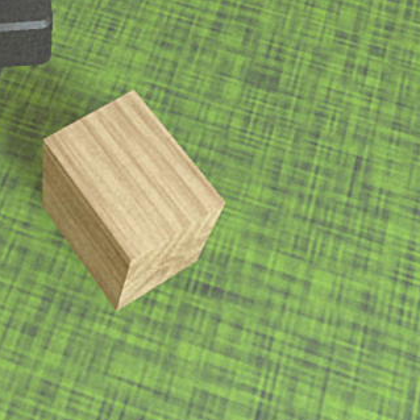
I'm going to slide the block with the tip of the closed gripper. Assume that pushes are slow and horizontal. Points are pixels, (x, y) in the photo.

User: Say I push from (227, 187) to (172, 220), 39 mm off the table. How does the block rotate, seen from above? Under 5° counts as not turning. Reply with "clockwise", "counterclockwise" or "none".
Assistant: clockwise
